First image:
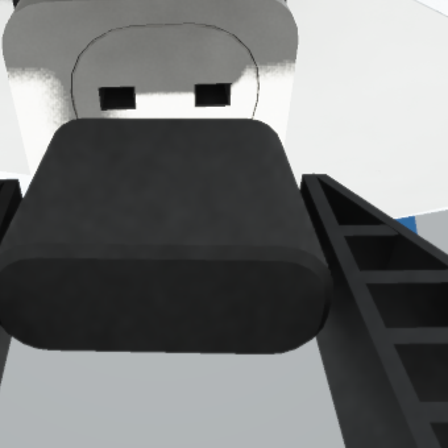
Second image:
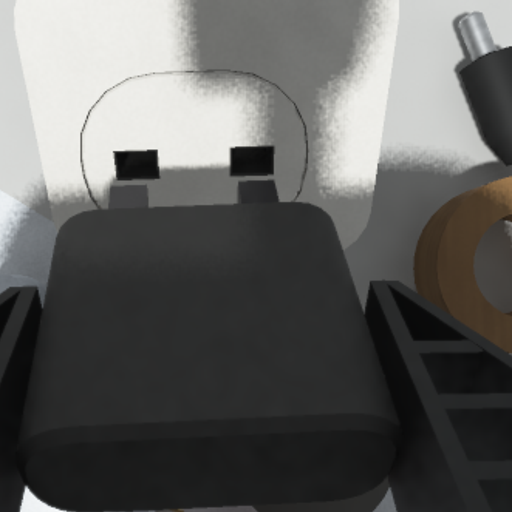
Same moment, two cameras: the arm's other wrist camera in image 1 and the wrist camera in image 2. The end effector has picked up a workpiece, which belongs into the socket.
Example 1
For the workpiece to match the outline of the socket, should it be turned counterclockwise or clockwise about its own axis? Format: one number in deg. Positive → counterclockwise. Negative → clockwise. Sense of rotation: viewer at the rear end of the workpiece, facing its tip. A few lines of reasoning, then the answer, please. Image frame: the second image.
Across its tip, its midline runs from (111, 193) to (273, 187)
Matched to the socket, that would run from (111, 195) to (273, 186)
So it's rolled about 1° clockwise
Answer: 1
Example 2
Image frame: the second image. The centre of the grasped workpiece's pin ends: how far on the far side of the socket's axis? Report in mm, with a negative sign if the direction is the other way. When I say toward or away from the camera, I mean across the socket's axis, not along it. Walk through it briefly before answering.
The second image: tip at (192, 190), socket at (194, 163)
The first image: tip at (167, 125), socket at (165, 96)
Let g be the gap along the axis, d the offset away from the second image's camera, and s the offset to the right in the second image
s ≈ -0.2 mm
In the second image it looks 4.7 mm out along the axis: 0.41 g + 0.91 d = 4.7
In the first image it looks 6.1 mm out along the axis: 0.49 g - 0.87 d - 0.05 s = 6.1
Solving: g = 12.0 mm, d = -0.2 mm
Answer: -0.2
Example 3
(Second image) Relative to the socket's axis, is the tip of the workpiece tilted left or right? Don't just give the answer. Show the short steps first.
Tip at (192, 190)
50 mm back along its center line: (209, 436)
If it were straight, that would be at (190, 398)
The difference has a component of 19.9 px right
At about 8.77 px/mm, that's 19.9 / 8.77 = 2.3 mm
Its rear end leans asin(2.3 / 50) = 3° that way, so its tip points left
Answer: Left
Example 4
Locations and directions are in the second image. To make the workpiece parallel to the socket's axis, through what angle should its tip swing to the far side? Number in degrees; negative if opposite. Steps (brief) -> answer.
If it were straight, the workpiece would be seen about 27° from end-on
It's seen about 35° from end-on
Its rear end leans 35 - 27 = 8° to the far side, so its tip points to the near side
Answer: 8
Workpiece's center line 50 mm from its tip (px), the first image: (159, 282)
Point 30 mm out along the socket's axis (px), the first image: (167, 176)
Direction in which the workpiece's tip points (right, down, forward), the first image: [0.04, -0.51, 0.86]
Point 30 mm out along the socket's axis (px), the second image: (193, 246)
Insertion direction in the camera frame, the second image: [-0.01, -0.59, 0.81]
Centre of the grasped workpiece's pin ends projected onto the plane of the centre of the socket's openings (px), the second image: (193, 162)
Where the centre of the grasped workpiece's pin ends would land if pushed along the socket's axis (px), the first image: (166, 97)
